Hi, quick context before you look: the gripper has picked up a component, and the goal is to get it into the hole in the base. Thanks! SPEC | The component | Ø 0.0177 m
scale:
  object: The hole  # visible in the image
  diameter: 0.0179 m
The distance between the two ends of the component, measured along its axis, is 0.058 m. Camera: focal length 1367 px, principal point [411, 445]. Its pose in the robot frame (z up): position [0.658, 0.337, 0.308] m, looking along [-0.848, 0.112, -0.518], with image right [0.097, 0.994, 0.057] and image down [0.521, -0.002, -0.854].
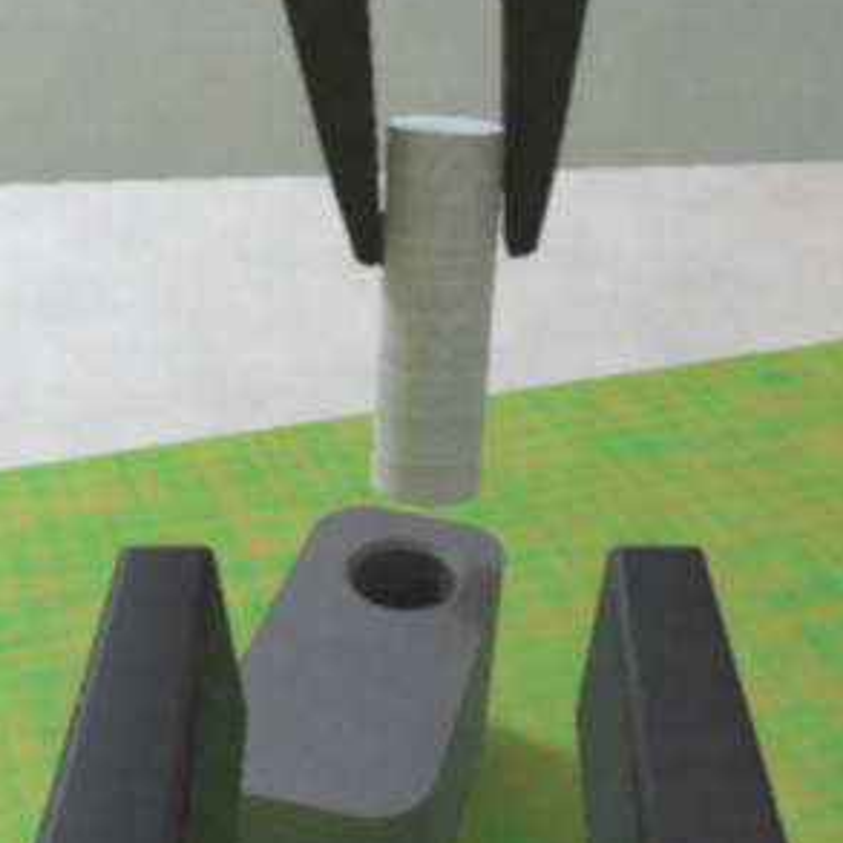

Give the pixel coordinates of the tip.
[426, 485]
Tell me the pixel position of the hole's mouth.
[404, 572]
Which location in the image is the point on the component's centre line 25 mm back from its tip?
[434, 338]
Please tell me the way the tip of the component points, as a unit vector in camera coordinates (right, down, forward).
[-0.05, 0.93, 0.35]
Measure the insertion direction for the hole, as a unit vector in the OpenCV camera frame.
[-0.06, 0.85, 0.52]
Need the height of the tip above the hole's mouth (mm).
16.5
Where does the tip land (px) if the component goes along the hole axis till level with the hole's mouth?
[419, 567]
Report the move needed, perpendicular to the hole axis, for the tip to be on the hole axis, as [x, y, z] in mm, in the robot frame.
[1.5, -2.8, 0.0]
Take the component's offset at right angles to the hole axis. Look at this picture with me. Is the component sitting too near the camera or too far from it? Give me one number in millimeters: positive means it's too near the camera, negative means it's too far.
-1.9 mm
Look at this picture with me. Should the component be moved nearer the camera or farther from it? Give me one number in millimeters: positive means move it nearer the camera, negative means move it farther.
+1.9 mm
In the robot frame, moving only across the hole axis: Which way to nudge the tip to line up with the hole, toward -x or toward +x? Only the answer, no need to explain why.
+x
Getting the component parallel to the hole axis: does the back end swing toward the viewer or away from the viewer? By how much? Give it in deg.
10° toward
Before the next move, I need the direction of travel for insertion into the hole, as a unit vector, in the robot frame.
[0.00, 0.00, -1.00]
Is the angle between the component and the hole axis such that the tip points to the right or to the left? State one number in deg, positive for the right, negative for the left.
1
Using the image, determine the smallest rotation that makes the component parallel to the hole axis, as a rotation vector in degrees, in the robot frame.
[1, 10, 0]
